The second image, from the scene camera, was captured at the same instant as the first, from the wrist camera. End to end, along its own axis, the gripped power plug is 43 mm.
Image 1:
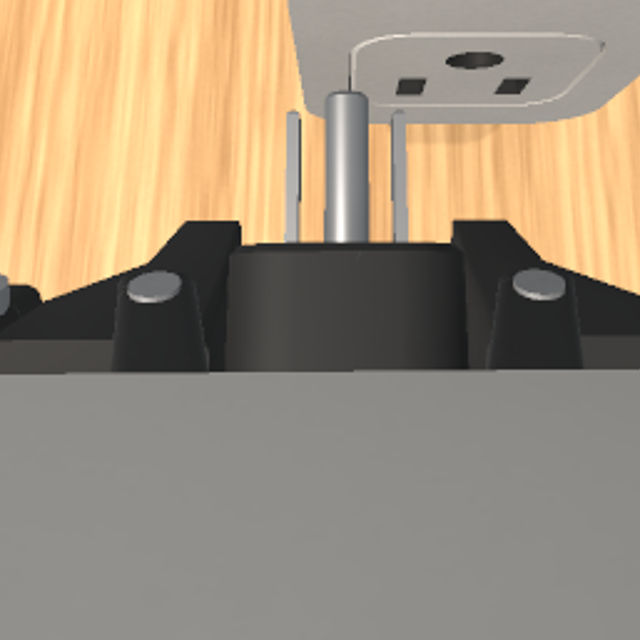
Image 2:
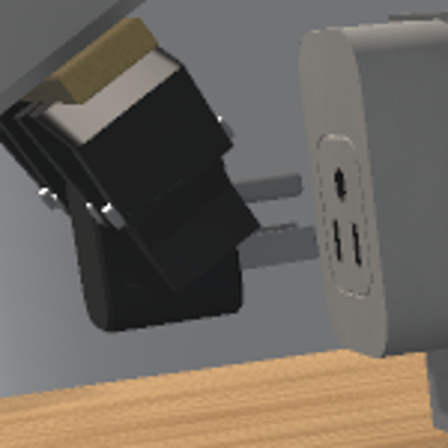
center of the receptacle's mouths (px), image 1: x=467, y=75
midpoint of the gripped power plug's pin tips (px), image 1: x=346, y=106
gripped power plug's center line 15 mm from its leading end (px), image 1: x=346, y=236
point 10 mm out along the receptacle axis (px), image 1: x=471, y=157
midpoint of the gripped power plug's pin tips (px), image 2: x=303, y=213
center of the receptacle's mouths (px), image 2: x=343, y=216
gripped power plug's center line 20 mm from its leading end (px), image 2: x=204, y=228
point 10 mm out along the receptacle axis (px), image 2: x=293, y=222
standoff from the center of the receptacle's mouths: 3.8 mm
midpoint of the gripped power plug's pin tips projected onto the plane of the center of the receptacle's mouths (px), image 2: x=322, y=211
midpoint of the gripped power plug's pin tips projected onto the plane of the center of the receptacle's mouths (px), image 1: x=346, y=74
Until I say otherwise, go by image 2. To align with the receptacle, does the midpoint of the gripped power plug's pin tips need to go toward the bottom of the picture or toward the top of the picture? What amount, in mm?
1.4 mm down
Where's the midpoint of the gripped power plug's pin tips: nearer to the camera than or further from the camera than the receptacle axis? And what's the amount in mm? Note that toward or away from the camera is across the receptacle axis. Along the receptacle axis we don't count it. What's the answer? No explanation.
14.4 mm further
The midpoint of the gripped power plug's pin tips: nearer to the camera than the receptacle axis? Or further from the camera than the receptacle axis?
further
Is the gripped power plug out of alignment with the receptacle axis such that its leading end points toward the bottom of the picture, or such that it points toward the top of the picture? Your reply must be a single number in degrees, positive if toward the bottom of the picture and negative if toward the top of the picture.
-1.3
